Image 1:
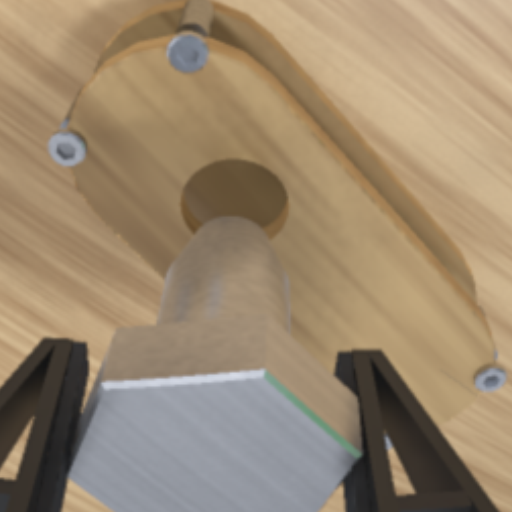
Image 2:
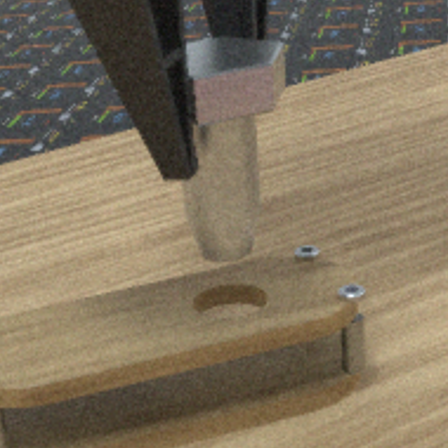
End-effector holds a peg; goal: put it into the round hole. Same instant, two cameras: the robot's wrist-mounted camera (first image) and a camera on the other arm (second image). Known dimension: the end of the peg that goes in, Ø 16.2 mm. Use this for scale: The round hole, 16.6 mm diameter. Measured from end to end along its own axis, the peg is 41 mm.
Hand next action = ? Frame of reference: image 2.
It's lined up and straight, so push it straight in.
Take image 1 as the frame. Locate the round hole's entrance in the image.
[234, 206]
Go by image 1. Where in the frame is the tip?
[231, 248]
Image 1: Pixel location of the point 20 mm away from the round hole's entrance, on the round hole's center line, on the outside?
[227, 284]
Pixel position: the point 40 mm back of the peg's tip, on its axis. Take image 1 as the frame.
[208, 463]
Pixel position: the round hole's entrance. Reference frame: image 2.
[230, 300]
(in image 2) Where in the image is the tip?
[225, 251]
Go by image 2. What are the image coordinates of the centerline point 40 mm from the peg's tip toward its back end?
[210, 62]
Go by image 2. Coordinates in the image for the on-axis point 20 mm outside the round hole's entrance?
[222, 214]
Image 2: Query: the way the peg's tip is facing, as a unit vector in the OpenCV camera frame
[0.11, 0.85, 0.51]
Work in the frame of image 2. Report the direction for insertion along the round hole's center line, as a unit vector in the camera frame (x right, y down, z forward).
[0.12, 0.85, 0.51]
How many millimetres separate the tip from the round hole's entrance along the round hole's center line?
11.6 mm
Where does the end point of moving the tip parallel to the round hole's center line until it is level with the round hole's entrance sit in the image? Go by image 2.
[230, 300]
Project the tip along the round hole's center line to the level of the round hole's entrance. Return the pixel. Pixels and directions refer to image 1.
[234, 206]
